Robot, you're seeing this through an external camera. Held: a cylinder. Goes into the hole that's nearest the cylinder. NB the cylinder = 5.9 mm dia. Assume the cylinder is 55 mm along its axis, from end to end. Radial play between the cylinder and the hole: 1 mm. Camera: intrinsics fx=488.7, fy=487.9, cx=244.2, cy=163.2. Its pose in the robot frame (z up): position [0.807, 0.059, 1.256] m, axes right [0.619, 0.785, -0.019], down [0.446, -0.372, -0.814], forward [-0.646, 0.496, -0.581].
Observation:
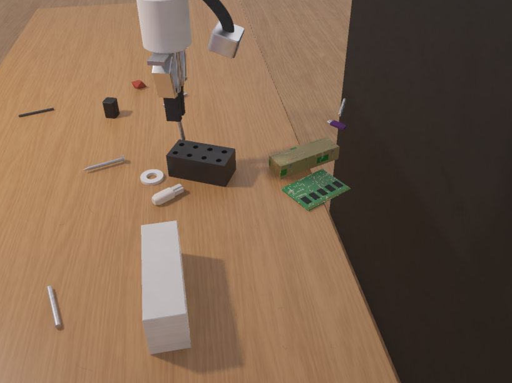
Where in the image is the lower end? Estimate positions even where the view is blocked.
(183, 139)
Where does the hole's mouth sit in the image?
(181, 144)
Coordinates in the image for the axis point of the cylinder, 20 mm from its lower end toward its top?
(181, 128)
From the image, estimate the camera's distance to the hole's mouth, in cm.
69.2 cm
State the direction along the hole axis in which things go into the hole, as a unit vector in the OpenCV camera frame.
[0.02, 0.81, 0.58]
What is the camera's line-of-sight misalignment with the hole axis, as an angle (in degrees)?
57
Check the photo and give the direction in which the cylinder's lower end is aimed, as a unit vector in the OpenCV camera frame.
[0.09, 0.70, 0.71]
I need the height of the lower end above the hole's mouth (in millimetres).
8
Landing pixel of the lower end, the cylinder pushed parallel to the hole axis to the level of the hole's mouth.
(184, 144)
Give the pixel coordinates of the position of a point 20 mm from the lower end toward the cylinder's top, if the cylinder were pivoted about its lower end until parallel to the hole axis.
(182, 127)
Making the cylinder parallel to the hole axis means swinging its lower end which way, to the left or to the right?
Left
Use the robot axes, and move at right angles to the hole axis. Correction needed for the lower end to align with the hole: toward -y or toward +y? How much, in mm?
3 mm -y
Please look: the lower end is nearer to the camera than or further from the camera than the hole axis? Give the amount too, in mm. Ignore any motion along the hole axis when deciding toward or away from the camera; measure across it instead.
Unclear from this view: somewhere between 3 mm nearer and 8 mm further. I'd look again from closer, or from another side.
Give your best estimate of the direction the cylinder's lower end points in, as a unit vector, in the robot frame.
[-0.09, 0.17, -0.98]
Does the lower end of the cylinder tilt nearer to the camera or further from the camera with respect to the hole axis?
Further
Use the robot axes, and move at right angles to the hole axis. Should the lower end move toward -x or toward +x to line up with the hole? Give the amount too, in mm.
1 mm -x
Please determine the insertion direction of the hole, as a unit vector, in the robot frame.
[0.00, 0.00, -1.00]
